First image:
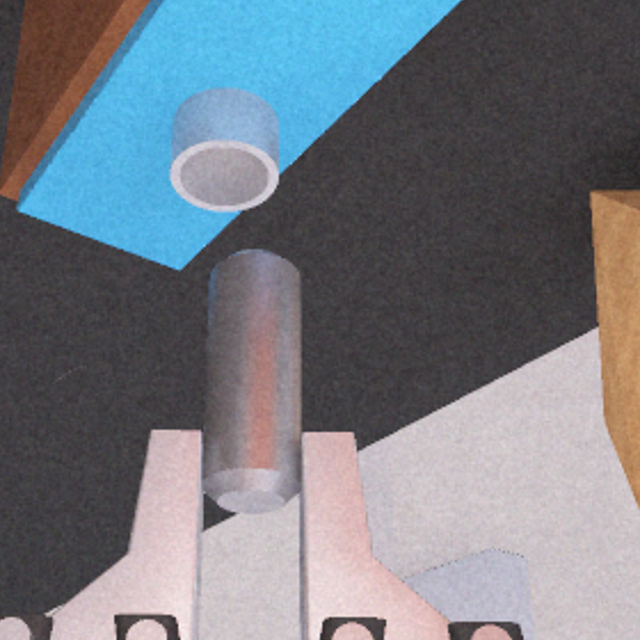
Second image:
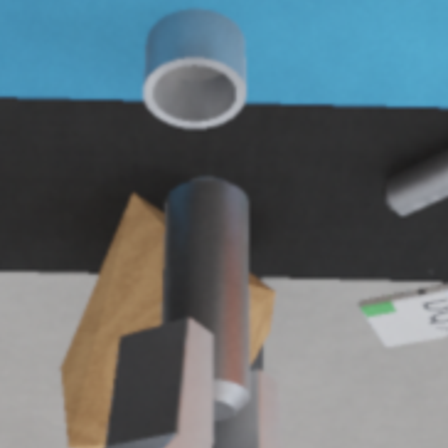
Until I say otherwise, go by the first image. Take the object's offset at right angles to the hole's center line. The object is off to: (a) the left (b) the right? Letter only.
b
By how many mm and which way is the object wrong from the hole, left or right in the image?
4.6 mm right
